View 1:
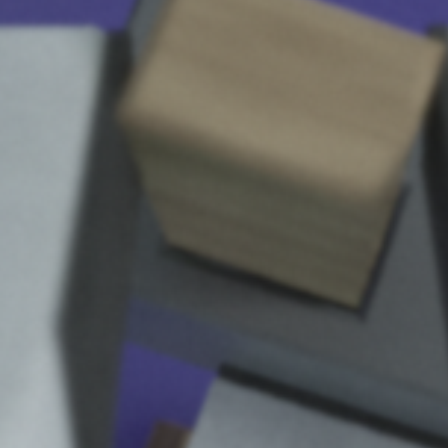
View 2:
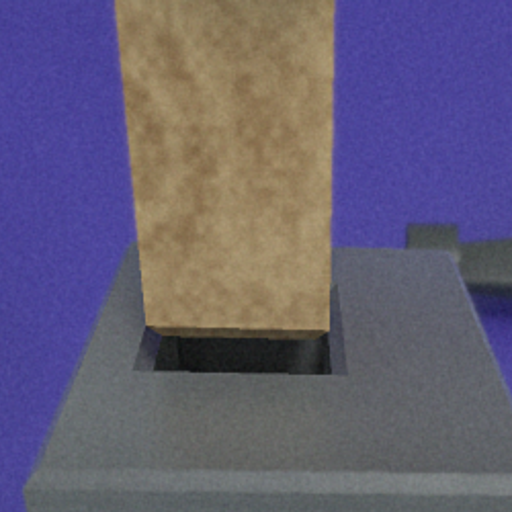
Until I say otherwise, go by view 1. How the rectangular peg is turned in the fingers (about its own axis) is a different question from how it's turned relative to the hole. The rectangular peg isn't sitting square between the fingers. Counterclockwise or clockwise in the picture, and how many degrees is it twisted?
Clockwise, 21.2°
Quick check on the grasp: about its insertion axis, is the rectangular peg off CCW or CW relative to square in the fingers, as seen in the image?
CW
